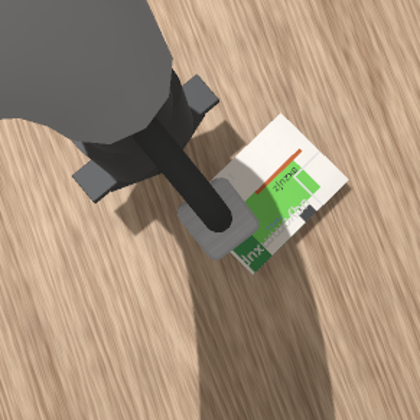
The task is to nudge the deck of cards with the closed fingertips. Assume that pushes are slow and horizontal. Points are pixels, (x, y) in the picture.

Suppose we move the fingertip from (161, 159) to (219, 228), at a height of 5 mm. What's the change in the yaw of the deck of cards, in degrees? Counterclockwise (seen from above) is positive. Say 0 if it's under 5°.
28
